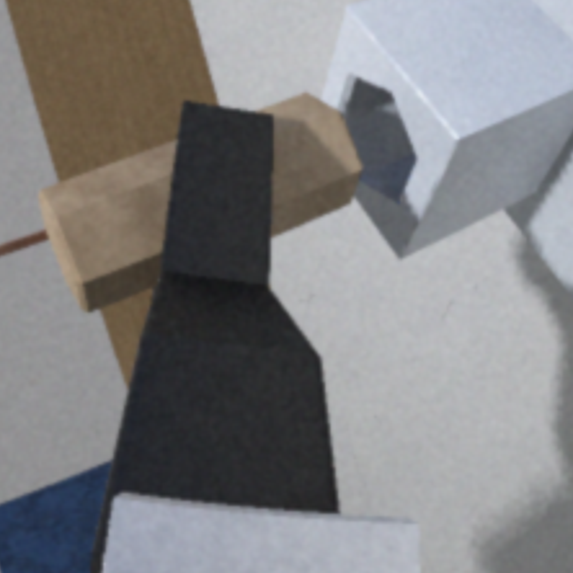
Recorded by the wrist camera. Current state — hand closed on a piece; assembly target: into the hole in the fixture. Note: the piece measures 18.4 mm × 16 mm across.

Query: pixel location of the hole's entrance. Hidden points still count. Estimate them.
(373, 138)

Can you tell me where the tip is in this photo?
(332, 146)

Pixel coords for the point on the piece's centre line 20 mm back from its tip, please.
(215, 193)

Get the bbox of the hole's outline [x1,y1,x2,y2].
[339, 81, 411, 194]

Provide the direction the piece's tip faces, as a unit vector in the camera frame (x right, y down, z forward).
[0.89, -0.32, 0.34]

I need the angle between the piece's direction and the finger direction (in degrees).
59

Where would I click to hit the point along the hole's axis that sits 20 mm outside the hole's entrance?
(263, 180)

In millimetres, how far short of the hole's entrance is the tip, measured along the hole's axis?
7 mm

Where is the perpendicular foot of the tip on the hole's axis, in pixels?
(337, 152)

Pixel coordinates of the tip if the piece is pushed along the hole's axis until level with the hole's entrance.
(369, 132)

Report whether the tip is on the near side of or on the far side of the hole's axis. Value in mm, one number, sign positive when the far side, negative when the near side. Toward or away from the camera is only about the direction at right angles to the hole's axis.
1
